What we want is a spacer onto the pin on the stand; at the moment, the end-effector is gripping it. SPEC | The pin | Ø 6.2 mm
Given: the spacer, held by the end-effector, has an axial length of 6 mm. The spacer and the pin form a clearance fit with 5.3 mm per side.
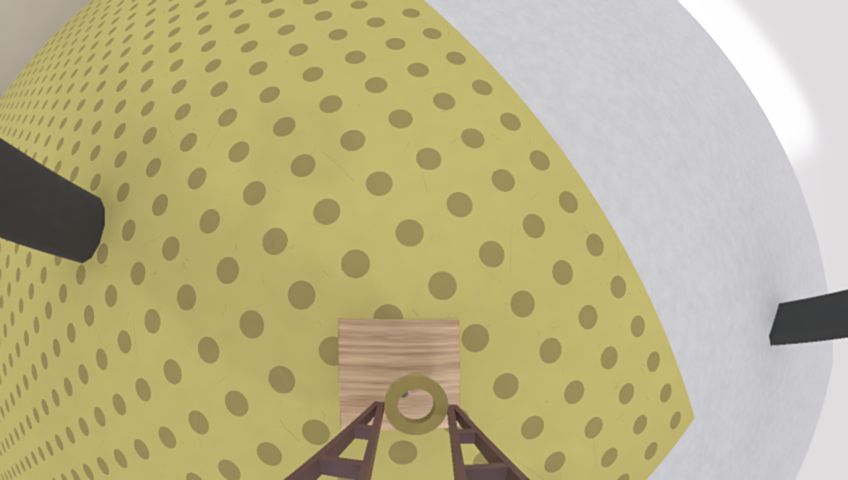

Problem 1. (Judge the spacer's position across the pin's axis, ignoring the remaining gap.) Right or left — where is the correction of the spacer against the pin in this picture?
Left
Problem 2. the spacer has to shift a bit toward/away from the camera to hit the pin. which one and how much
toward, 5.3 mm
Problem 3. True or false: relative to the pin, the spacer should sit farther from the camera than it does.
False
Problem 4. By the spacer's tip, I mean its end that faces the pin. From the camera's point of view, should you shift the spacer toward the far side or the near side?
The near side
